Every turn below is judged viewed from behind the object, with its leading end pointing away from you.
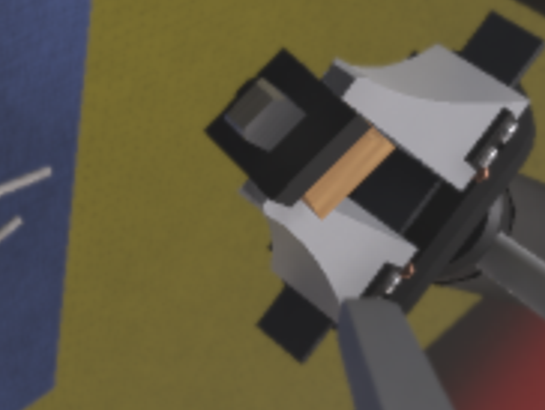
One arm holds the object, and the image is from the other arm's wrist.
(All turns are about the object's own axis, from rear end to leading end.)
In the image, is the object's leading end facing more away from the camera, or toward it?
Toward

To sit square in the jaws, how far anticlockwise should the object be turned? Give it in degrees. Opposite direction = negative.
-8
